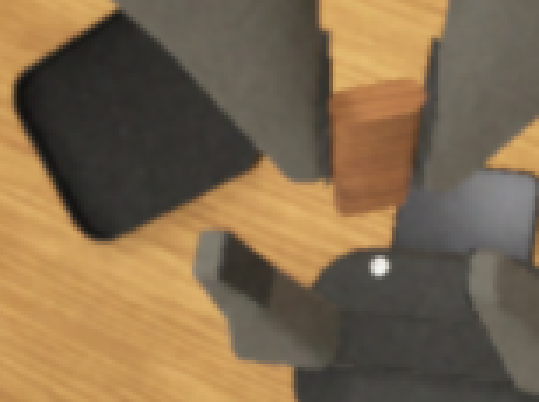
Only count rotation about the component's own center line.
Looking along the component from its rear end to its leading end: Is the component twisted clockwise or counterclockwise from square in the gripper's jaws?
Counterclockwise
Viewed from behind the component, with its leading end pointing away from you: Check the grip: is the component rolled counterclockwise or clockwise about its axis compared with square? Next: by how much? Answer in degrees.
15° counterclockwise
